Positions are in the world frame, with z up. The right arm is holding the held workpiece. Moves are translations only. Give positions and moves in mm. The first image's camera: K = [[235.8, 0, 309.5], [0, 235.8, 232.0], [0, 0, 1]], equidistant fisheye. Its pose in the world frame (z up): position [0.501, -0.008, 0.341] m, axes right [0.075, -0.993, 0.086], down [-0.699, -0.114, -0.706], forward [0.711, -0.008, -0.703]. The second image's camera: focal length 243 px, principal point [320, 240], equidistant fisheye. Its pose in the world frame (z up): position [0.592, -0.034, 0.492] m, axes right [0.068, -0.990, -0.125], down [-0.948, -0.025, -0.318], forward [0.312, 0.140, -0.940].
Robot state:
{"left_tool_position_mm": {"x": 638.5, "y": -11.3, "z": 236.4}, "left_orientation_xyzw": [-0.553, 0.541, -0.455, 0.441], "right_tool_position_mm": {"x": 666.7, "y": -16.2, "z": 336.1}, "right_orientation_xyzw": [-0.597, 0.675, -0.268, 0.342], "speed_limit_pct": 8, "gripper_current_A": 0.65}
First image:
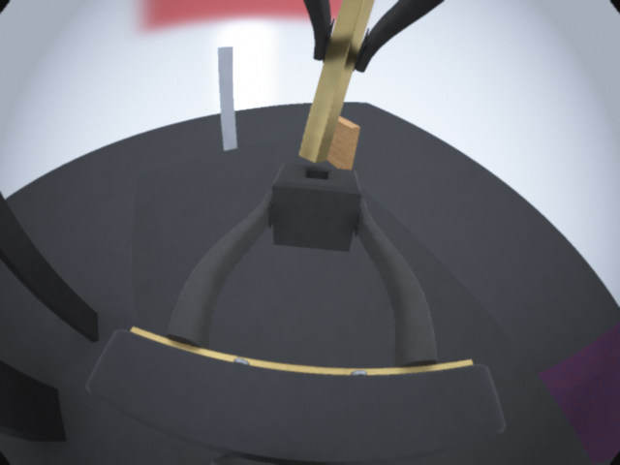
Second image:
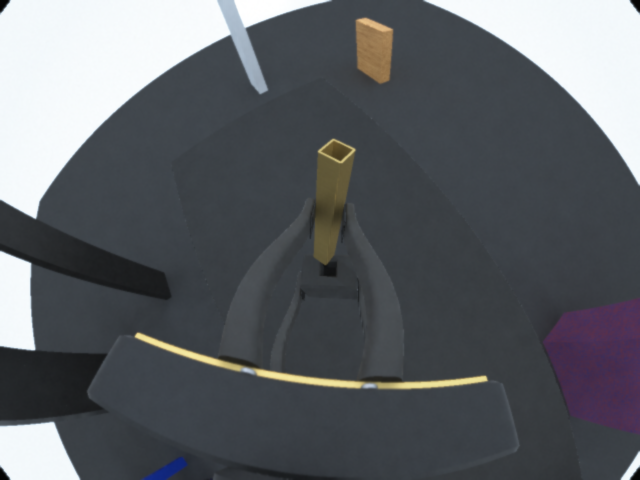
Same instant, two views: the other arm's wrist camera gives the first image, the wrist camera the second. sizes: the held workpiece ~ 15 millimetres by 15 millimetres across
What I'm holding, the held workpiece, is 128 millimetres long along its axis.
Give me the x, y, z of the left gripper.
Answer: {"x": 638.5, "y": -11.3, "z": 236.4}
